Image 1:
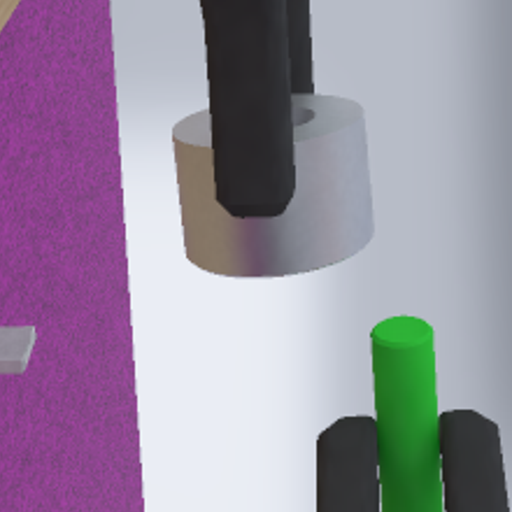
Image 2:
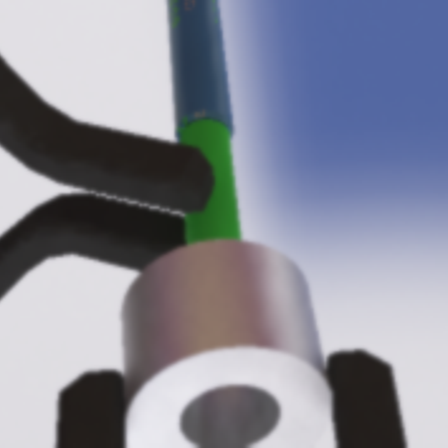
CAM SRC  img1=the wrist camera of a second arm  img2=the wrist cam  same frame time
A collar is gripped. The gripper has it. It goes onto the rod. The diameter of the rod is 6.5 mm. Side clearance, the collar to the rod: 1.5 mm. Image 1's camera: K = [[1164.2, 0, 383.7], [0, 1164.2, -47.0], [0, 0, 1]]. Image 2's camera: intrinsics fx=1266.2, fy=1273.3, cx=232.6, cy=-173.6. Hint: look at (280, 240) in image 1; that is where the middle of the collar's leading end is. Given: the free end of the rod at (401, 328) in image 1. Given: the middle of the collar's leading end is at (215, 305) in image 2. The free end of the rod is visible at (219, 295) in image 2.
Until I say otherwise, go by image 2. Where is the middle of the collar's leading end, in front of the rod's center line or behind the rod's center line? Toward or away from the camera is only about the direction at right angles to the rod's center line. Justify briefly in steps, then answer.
Image 2: leading end at (215, 305), rod at (219, 295)
Image 1: leading end at (280, 240), rod at (401, 328)
Let g be the gap along the axis, d the offset away from image 2's camera, and s the offset to the right in image 2
s ≈ -0.5 mm
In image 2 it looks 0.9 mm out along the axis: 0.78 g + 0.62 d = 0.9
In image 1 it looks -11.7 mm across the axis (right is positive): 1.0 d + 0.01 s = -11.7
Solving: g = 10.4 mm, d = -11.7 mm
Final answer: in front
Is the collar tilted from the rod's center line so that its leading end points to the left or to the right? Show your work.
Leading end at (215, 305)
10 mm back along its center line: (226, 392)
If it were straight, that would be at (223, 395)
The difference has a component of 3.5 px to the right
At about 10.68 px/mm, that's 3.5 / 10.68 = 0.3 mm
Its rear end leans asin(0.3 / 10) = 2° that way, so its leading end points to the left
Final answer: left
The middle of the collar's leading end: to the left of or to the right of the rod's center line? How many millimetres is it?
0.5 mm left
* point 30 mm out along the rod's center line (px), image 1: (385, 44)
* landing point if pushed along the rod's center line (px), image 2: (208, 224)
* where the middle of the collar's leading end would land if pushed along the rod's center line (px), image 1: (288, 337)
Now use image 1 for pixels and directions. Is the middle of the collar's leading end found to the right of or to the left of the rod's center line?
left
